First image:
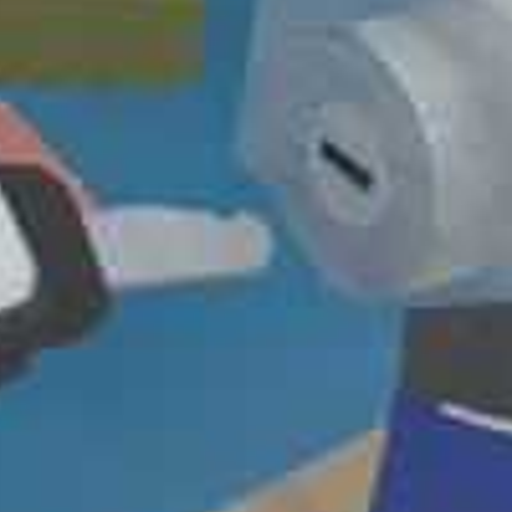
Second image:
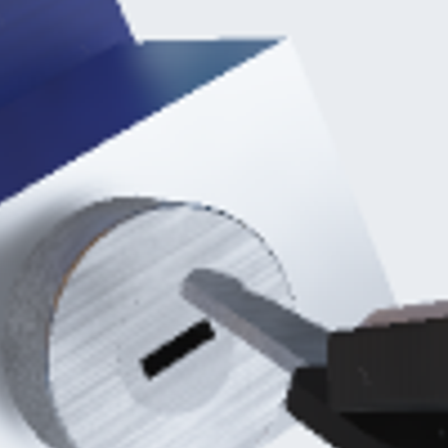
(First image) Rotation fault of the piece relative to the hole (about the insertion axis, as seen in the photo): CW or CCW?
CW
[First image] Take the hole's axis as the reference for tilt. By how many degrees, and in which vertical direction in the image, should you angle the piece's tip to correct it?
7.4° up
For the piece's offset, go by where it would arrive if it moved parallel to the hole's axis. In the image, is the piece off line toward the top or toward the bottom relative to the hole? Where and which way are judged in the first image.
Toward the bottom
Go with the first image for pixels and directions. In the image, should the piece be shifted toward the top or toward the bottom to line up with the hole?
Toward the top
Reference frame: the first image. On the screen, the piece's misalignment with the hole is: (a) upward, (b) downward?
(b) downward
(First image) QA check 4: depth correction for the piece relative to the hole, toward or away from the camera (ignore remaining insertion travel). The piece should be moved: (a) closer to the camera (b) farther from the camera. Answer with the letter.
a
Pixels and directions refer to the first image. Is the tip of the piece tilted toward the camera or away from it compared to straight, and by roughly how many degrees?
Away from the camera, 12.4°
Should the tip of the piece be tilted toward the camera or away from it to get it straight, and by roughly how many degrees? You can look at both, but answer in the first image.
Toward the camera, 12.4°
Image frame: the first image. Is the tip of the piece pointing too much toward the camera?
No
